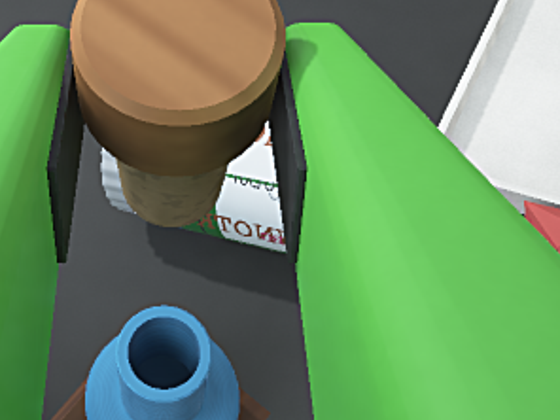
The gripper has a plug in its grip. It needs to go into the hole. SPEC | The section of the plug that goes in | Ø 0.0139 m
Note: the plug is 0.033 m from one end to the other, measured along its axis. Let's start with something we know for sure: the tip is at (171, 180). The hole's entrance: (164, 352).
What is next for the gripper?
It's lined up and straight, so slide it straight in.
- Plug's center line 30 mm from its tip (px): (177, 44)
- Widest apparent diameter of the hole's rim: 73 px
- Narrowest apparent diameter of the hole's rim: 72 px
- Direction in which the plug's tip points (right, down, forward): [0.00, 0.48, 0.88]

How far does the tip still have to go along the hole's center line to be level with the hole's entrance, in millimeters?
Unclear when looking along the axis: about 69 to 88 mm. A look from the side would settle it.
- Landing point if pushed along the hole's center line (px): (164, 351)
